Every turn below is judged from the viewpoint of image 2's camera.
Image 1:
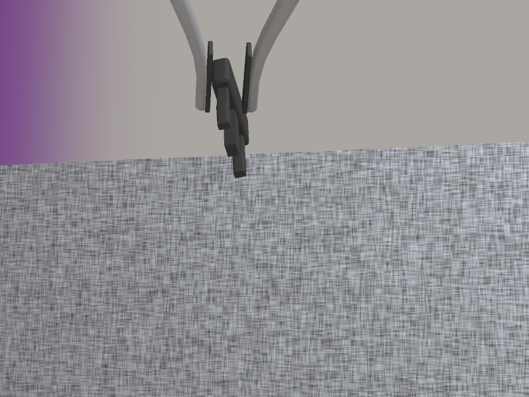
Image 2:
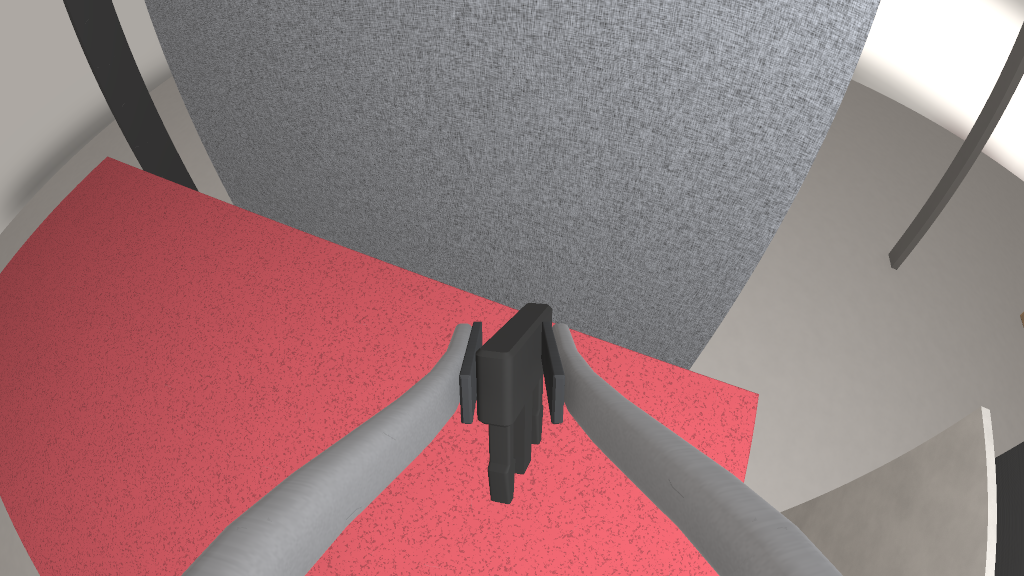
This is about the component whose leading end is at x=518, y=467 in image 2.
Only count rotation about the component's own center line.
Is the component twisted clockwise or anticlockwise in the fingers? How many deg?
Clockwise, 17°
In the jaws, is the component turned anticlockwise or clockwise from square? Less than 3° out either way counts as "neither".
Clockwise
